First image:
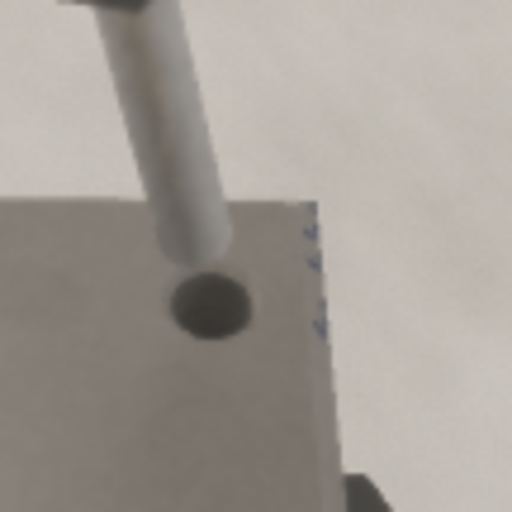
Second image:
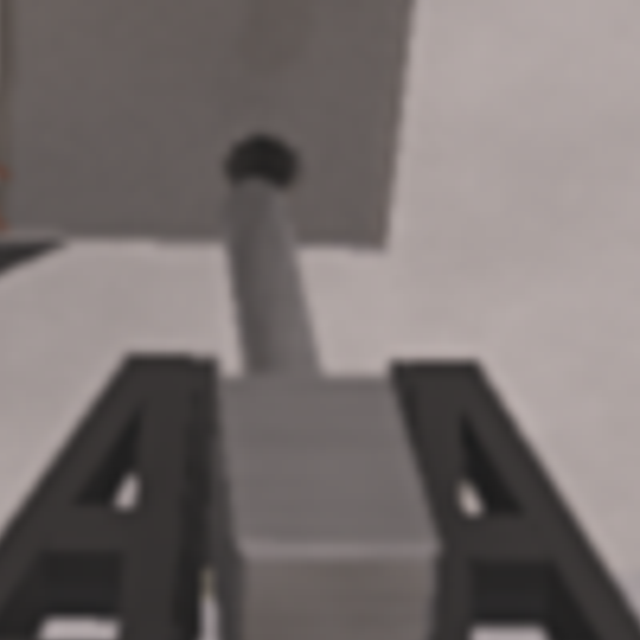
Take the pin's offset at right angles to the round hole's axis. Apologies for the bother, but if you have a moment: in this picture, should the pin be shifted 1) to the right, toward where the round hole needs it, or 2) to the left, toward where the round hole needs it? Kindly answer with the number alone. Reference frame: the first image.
1
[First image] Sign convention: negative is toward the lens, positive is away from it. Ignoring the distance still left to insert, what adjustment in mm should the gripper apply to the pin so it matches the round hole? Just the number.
1.0
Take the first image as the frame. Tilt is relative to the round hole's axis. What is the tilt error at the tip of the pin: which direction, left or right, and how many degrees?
Right, 12.0°
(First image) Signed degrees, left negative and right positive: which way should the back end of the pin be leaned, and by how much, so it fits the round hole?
+12.0°
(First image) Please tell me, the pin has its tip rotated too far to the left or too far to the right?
Too far to the right.
